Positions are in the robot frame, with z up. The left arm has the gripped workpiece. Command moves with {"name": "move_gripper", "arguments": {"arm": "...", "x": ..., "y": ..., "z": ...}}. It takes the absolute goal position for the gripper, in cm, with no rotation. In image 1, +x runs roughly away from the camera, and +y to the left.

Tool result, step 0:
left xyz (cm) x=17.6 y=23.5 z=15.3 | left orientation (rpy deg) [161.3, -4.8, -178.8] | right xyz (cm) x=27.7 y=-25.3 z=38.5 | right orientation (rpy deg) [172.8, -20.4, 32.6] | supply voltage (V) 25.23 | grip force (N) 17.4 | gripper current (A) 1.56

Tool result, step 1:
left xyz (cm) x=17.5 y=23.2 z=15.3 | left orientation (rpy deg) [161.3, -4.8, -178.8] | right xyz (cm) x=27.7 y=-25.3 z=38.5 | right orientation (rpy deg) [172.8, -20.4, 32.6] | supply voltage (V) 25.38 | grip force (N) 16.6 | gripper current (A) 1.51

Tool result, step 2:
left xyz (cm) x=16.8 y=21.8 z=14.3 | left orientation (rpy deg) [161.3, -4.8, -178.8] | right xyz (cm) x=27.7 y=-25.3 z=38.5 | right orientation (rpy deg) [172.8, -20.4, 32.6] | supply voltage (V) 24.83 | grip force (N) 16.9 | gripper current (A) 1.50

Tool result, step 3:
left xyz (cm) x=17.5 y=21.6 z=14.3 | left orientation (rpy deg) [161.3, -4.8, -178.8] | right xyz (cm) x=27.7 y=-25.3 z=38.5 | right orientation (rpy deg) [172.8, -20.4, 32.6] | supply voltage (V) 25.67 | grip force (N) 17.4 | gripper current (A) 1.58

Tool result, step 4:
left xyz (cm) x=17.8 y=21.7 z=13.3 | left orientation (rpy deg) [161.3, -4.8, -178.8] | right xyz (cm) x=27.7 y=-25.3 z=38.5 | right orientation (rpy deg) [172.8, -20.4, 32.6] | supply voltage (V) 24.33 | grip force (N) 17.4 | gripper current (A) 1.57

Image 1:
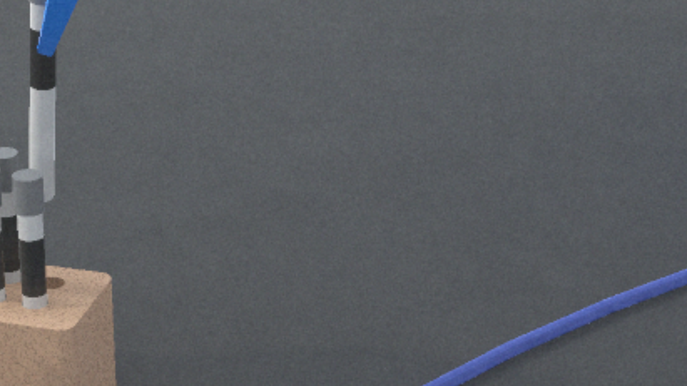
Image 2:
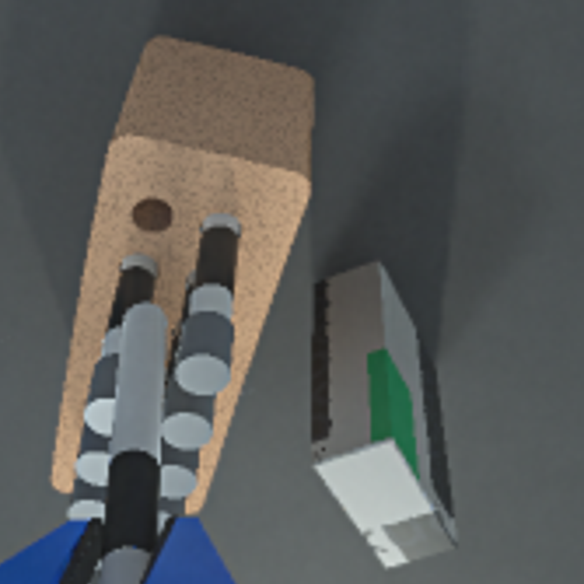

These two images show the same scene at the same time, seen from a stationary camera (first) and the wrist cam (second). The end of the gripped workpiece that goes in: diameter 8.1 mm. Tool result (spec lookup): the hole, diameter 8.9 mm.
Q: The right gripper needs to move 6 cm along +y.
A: {"name": "move_gripper", "arguments": {"arm": "right", "x": 27.7, "y": -19.3, "z": 38.5}}
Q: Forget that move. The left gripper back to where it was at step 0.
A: {"name": "move_gripper", "arguments": {"arm": "left", "x": 17.6, "y": 23.5, "z": 15.3}}
